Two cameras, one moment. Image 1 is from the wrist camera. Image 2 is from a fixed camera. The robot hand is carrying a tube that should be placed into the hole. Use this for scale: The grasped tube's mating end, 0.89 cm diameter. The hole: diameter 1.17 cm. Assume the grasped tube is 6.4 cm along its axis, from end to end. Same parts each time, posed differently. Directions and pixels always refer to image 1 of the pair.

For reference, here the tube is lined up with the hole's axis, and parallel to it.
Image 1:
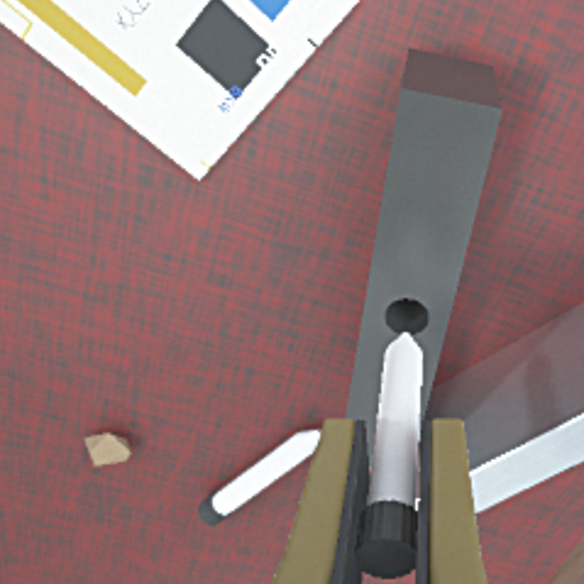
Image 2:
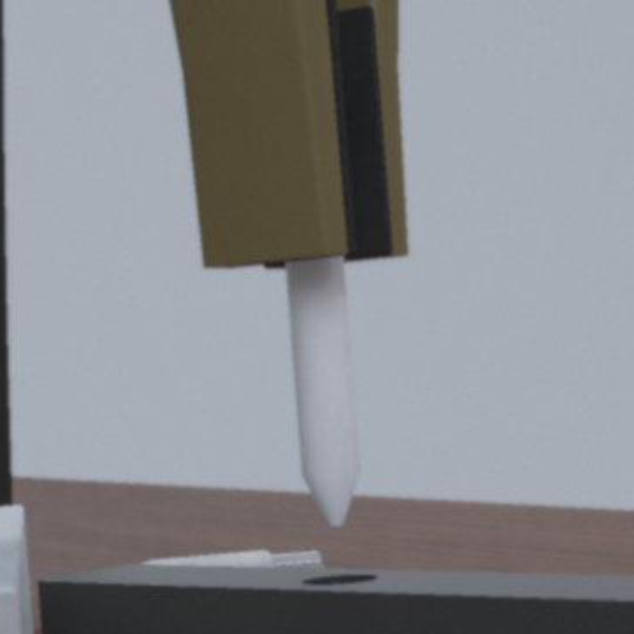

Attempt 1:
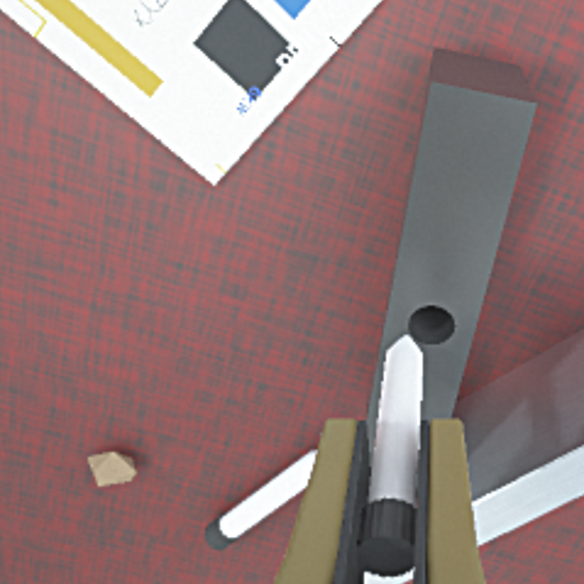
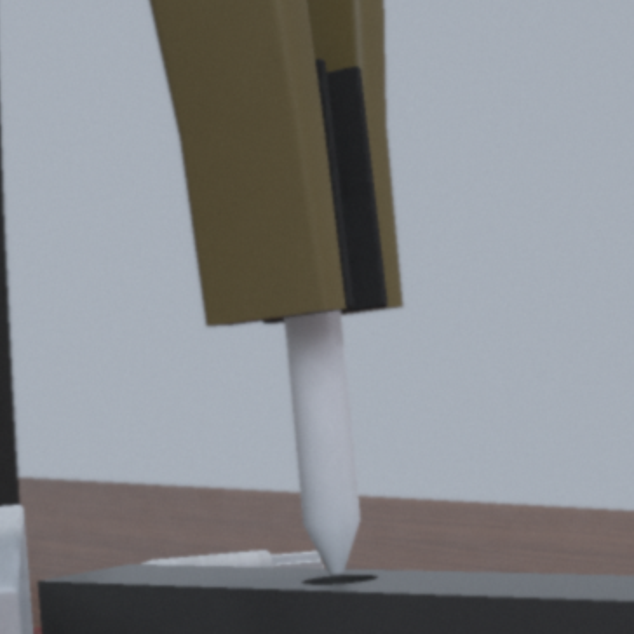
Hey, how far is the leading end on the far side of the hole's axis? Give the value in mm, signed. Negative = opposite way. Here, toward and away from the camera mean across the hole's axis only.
4
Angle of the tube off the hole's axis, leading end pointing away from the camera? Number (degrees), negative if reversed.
-1
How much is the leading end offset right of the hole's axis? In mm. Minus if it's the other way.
-6
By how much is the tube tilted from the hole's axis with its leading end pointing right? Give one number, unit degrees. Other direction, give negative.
0
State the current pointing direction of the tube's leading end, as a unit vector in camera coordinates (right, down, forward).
[0.00, -0.53, 0.85]

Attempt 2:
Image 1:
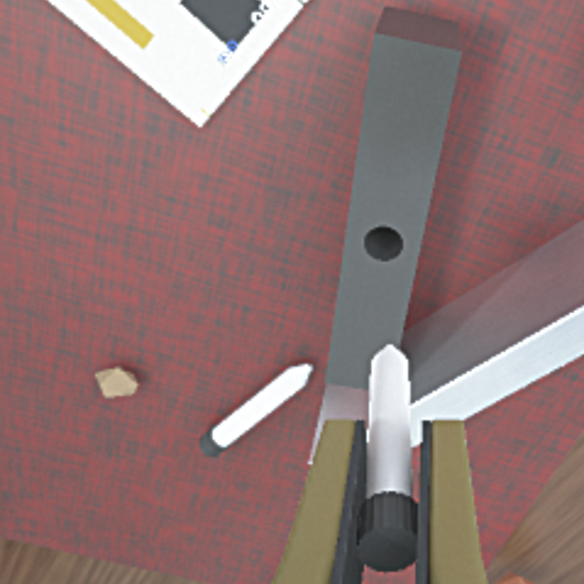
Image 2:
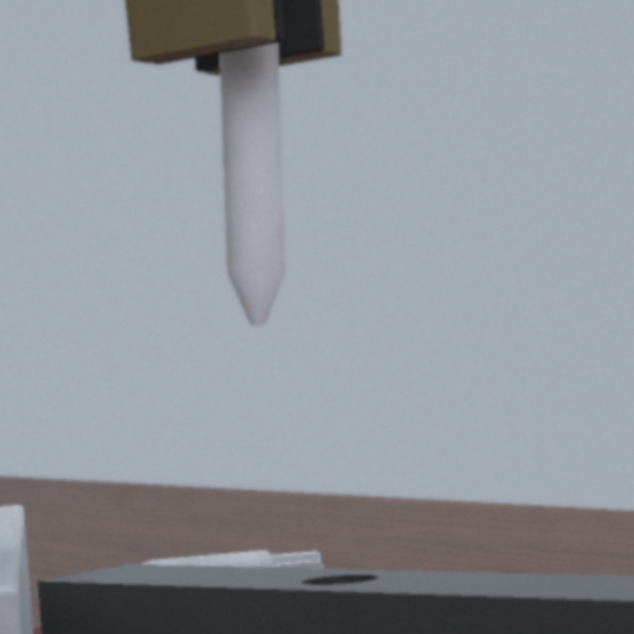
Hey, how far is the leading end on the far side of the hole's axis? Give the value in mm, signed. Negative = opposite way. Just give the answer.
8
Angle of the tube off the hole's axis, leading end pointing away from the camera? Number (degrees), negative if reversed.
6
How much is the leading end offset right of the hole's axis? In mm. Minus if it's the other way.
5
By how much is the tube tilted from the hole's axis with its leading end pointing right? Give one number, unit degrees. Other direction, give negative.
-3
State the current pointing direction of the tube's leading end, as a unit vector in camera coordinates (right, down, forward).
[-0.07, -0.47, 0.88]

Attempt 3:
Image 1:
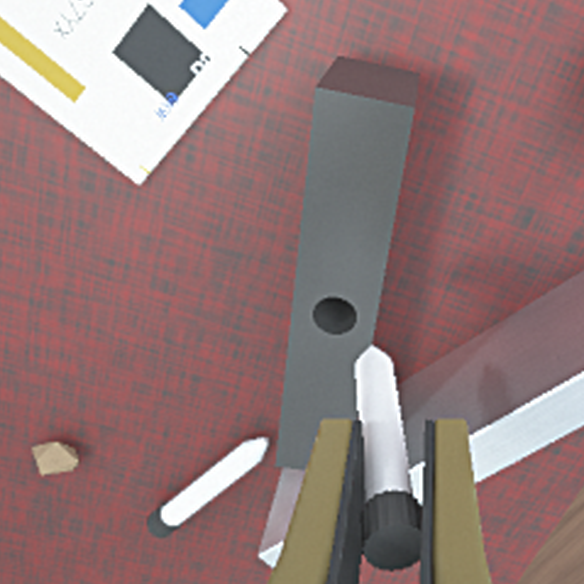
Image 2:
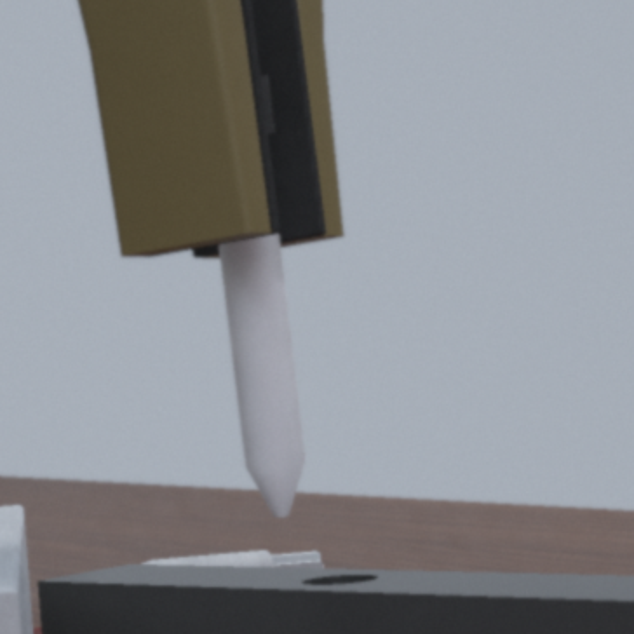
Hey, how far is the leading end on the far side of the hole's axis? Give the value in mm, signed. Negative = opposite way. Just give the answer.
1
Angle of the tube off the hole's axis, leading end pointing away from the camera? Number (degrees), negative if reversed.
5
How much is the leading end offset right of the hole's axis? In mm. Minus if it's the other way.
11
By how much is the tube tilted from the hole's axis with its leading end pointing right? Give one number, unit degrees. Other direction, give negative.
-8
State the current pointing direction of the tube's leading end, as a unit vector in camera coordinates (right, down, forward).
[-0.16, -0.46, 0.87]

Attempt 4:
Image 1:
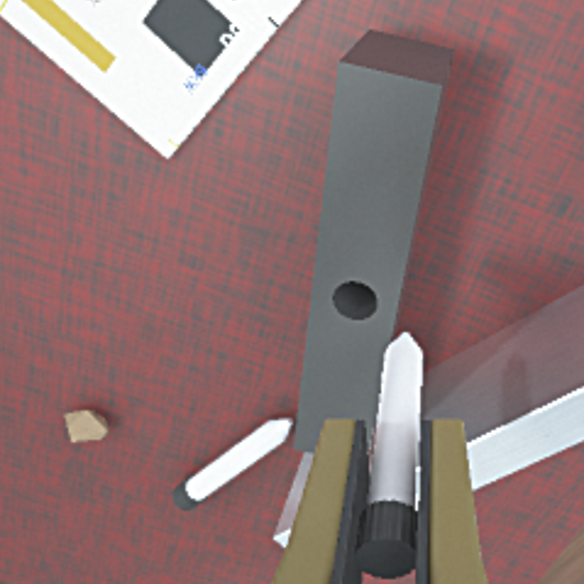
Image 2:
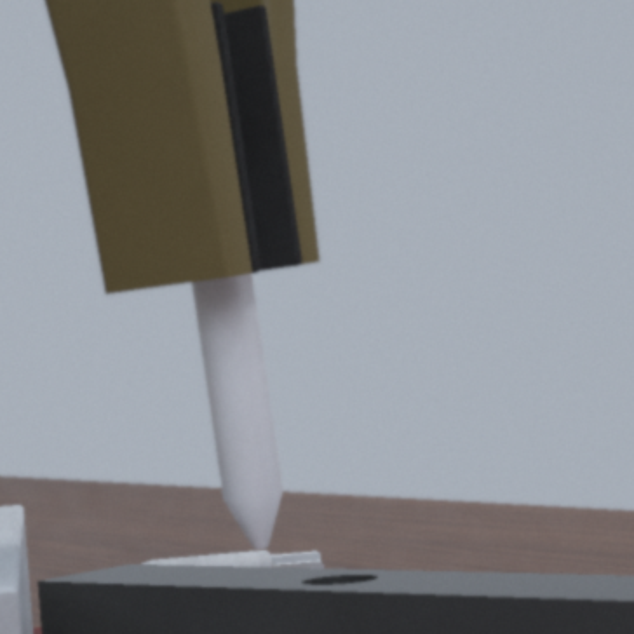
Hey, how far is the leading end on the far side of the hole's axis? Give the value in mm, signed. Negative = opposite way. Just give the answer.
1
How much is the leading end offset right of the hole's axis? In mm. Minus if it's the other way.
15
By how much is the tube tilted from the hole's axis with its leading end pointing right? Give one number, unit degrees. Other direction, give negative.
-5
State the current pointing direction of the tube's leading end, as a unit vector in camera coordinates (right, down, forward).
[0.00, -0.55, 0.84]

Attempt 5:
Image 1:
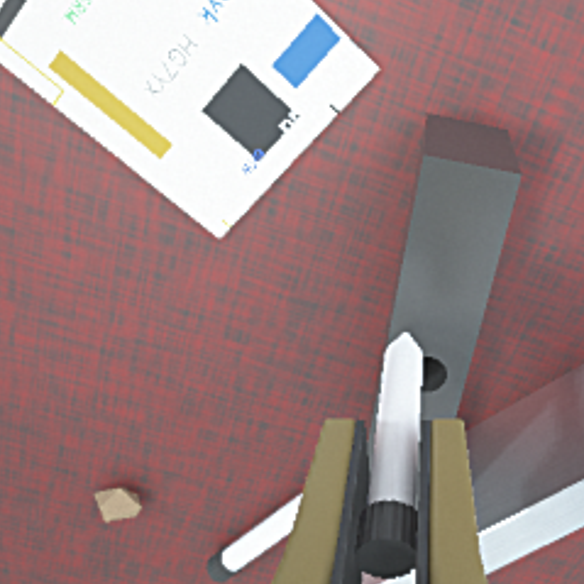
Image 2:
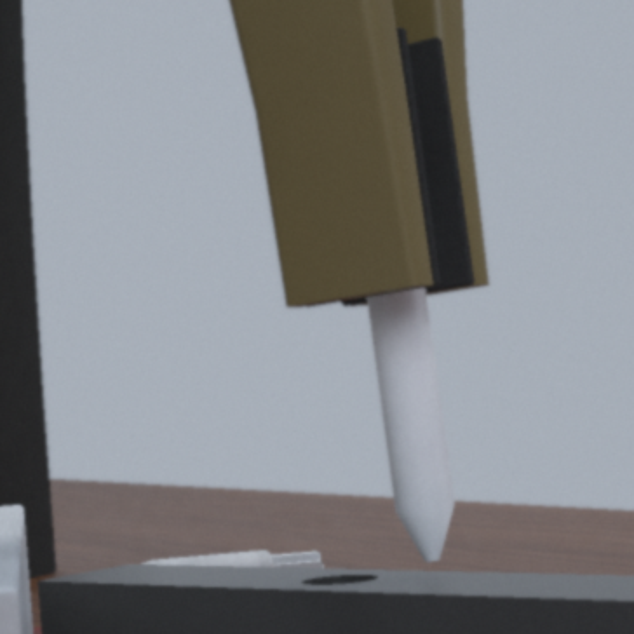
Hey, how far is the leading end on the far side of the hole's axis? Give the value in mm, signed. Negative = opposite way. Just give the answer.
-13
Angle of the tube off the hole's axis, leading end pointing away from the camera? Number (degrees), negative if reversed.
-4
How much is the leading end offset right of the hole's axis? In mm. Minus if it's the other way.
-6
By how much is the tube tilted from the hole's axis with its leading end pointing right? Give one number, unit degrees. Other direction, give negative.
0
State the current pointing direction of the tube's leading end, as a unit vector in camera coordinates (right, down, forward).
[0.00, -0.55, 0.84]
